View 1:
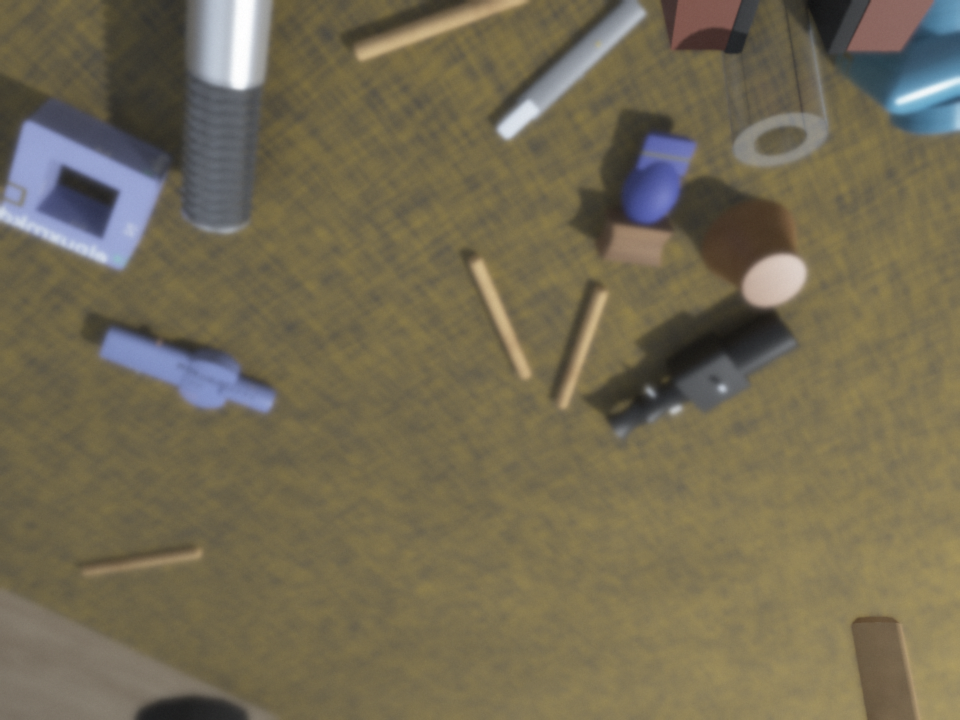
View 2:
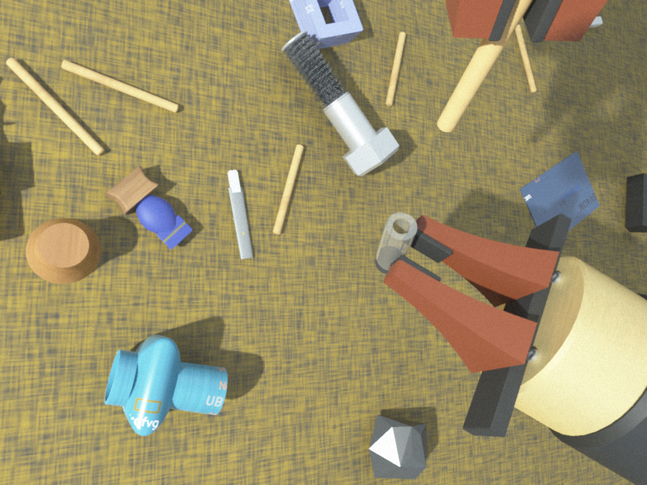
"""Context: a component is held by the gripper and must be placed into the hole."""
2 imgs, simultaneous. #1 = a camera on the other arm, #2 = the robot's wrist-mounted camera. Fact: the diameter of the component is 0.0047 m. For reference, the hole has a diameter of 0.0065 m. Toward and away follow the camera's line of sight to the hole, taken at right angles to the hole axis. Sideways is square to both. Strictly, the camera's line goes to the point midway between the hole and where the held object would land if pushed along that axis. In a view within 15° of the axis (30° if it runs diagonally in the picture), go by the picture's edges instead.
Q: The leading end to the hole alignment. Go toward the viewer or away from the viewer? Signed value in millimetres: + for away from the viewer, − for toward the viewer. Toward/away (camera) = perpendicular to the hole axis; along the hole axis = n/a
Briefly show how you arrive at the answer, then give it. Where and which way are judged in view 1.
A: View 1: leading end at (874, 617), hole at (779, 141)
View 2: leading end at (444, 126), hole at (401, 226)
Let g be the gap along the axis, d the offset away from view 1's camera, and s the offset to the right in view 1
s ≈ 2.3 mm
In view 1 it looks 48.5 mm out along the axis: 0.84 g + 0.54 d - 0.01 s = 48.5
In view 2 it looks 1.7 mm across the axis (right is positive): -0.93 d + 0.36 s = 1.7
Solving: g = 58.4 mm, d = -0.9 mm
Final answer: +0.9

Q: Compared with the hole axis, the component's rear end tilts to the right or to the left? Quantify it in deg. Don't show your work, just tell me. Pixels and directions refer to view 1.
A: 2° right

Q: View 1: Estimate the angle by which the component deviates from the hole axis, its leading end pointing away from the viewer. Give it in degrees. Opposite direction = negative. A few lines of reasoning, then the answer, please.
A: If it were straight, the component would be seen about 91° from end-on
It's seen about 85° from end-on
Its rear end leans 91 - 85 = 6° toward the viewer, so its leading end points away from the viewer
Final answer: +6

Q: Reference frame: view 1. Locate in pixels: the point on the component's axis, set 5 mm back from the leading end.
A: (884, 671)

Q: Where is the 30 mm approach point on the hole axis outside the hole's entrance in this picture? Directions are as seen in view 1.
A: (811, 361)

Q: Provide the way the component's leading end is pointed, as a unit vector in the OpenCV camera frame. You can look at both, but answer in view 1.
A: [0.03, -0.91, 0.42]

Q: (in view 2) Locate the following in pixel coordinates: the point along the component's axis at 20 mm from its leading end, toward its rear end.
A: (478, 68)

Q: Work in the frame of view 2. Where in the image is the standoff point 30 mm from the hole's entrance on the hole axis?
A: (418, 180)

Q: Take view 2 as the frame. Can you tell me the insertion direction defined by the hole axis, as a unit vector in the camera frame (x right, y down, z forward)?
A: [-0.03, 0.45, 0.89]

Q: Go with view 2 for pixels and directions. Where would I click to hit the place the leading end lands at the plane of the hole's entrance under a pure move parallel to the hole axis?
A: (404, 231)

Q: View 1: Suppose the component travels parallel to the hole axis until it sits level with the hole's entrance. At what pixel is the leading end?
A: (798, 132)

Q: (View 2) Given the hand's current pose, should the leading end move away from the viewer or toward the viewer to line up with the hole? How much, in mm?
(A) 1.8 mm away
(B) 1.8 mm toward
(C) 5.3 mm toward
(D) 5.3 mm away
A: A

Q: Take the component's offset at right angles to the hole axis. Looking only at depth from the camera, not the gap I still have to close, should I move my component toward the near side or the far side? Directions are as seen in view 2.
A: Toward the far side.
